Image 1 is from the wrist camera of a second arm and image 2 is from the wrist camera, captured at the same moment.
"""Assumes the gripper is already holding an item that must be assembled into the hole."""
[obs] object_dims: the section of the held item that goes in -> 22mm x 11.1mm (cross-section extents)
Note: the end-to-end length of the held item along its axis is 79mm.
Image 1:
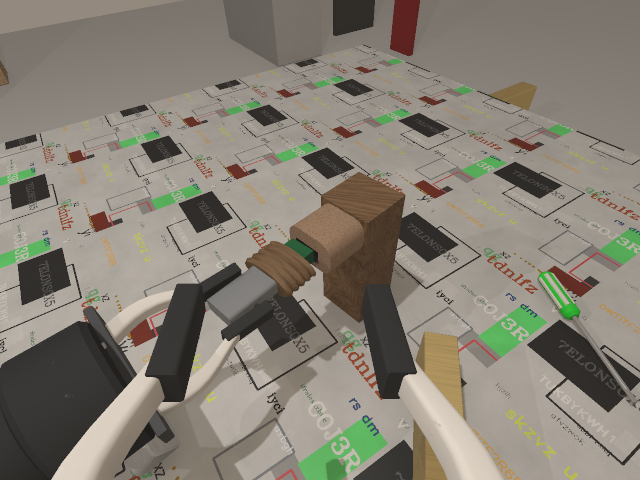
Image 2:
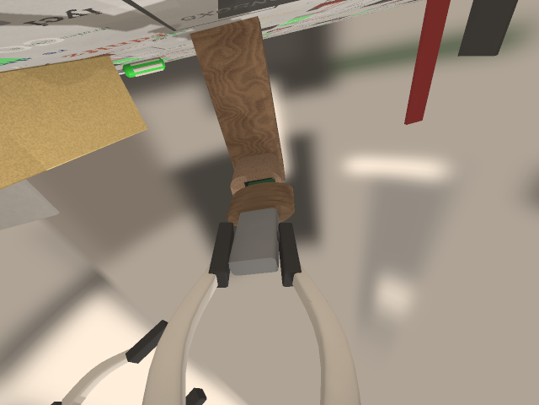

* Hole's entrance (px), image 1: (307,250)
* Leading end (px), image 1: (303,249)
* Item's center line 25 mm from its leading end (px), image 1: (279,267)
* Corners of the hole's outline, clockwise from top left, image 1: (296,238), (317,252), (317,263), (297,248)
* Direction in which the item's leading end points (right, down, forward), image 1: [0.69, -0.54, 0.49]
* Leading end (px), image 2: (263,185)
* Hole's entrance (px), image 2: (259,186)
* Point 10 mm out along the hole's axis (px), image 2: (259,193)
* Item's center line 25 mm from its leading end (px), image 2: (260,204)
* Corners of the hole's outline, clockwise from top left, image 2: (244,182), (271,178), (274,189), (248,194)
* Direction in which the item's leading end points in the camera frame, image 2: [0.04, -0.60, 0.80]
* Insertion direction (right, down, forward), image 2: [0.00, -0.60, 0.80]
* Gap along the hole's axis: 0.0006 m
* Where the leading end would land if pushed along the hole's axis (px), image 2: (263,185)
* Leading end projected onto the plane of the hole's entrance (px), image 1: (304,248)

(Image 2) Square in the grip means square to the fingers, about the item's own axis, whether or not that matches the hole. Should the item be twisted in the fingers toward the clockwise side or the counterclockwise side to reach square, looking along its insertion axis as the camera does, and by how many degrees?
the clockwise side, 15.5 degrees

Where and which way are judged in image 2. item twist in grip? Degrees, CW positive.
-15.5°

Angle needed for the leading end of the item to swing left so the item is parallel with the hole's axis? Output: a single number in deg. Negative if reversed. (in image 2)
2.5

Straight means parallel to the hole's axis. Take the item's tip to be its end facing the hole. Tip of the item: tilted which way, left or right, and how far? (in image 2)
2.5° to the right

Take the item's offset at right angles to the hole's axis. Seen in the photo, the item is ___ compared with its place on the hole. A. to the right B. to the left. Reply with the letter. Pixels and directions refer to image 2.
A

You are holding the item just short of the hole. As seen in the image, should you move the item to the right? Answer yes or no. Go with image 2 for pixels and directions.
No

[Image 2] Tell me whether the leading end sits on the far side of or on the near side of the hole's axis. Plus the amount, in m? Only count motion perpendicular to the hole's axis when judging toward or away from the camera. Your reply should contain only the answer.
0.0010 m to the near side

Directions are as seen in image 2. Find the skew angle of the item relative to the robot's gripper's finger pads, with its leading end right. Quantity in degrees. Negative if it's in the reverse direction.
4.9
